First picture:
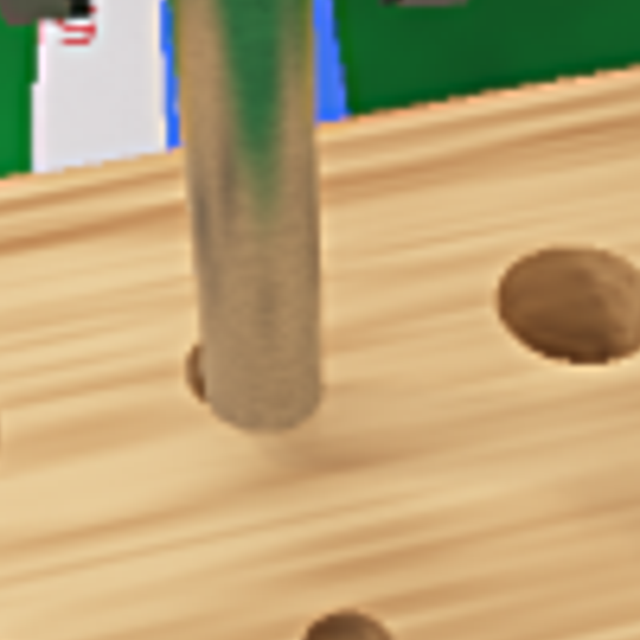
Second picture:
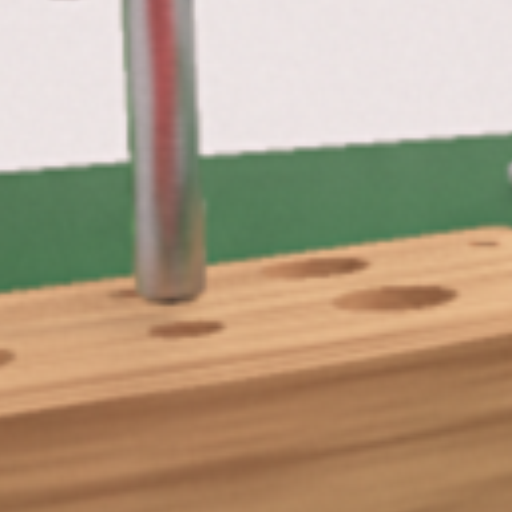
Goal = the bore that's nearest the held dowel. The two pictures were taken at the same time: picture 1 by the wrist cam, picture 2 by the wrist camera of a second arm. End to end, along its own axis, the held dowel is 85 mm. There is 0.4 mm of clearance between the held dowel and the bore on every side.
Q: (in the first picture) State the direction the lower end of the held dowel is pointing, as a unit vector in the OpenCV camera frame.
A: [0.04, 0.63, 0.77]
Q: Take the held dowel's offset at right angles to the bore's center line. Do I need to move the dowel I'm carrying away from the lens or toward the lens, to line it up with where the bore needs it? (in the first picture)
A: I need to move it away from the lens.
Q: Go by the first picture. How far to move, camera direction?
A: 7 mm away from the camera.
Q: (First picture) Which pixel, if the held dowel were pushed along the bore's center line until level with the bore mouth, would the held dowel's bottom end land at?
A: (265,423)
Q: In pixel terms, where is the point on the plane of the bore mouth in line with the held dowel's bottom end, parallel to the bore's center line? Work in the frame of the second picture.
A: (173,320)
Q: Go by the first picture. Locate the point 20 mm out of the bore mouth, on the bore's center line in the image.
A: (244,202)
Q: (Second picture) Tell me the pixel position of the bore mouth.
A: (186,329)
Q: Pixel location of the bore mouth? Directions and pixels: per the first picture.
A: (246,369)
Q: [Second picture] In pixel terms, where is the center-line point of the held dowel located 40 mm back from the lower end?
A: (158,19)
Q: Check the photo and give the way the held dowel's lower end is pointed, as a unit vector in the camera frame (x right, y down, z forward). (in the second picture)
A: [0.05, 0.99, 0.15]
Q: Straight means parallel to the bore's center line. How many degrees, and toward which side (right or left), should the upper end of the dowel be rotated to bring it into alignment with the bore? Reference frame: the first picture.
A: 2° to the right
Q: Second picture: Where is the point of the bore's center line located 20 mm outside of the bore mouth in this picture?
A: (173,187)
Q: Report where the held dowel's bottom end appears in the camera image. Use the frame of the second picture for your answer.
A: (171,299)
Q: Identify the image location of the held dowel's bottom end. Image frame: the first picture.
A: (265,399)
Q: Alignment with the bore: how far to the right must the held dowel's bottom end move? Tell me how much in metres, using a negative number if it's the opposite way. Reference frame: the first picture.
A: -0.002
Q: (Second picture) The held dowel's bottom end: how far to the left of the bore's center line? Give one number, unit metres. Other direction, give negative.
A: 0.002
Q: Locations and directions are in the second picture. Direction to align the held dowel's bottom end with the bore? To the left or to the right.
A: Right
